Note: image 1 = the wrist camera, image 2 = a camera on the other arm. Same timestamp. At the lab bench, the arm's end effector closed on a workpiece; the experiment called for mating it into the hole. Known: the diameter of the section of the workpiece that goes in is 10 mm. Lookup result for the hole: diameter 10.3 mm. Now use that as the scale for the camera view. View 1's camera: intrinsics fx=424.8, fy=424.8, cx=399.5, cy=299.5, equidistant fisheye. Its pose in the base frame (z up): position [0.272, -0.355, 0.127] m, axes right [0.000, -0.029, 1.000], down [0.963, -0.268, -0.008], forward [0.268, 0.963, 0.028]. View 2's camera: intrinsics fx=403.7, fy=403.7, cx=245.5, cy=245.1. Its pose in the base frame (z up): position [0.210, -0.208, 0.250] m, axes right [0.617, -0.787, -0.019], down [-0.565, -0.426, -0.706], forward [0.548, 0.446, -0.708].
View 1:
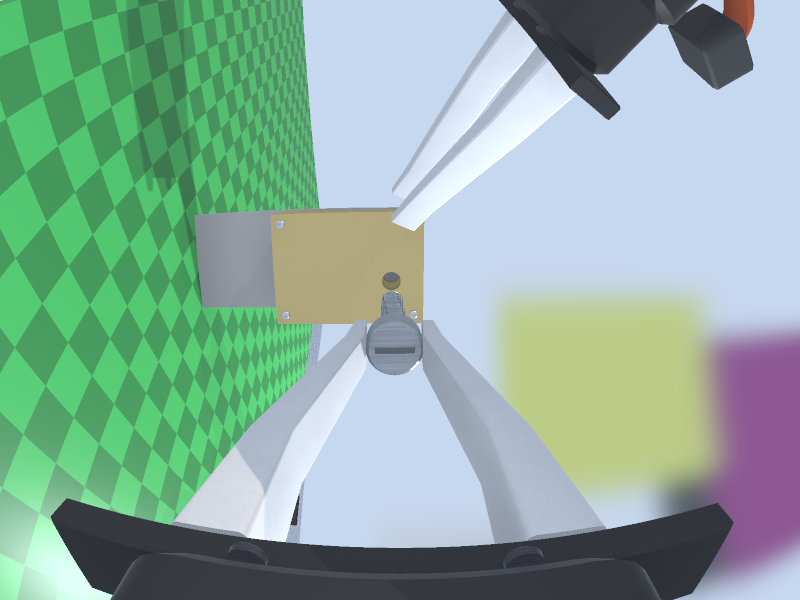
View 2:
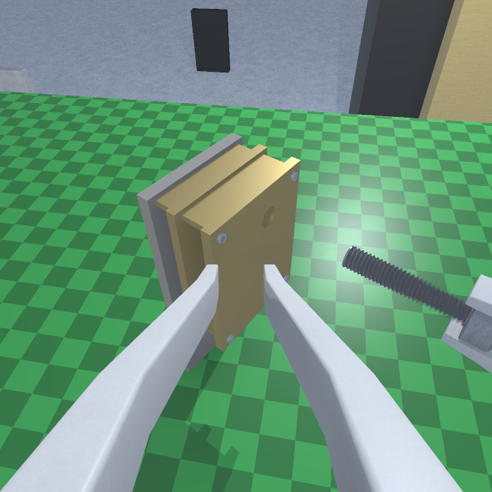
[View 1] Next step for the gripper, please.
It's lined up and straight, so slide it straight in.
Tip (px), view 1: x=392, y=301
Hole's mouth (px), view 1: x=391, y=281
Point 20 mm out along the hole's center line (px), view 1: x=391, y=290
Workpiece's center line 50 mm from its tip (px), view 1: x=394, y=340
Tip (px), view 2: x=347, y=256
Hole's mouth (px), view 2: x=268, y=217
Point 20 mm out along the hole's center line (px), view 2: x=305, y=235
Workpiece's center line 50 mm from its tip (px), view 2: x=474, y=317
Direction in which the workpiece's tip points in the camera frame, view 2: [-0.79, -0.42, 0.45]
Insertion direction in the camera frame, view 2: [-0.79, -0.43, 0.45]
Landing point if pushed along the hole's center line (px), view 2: x=268, y=217
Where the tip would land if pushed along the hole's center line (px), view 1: x=391, y=281
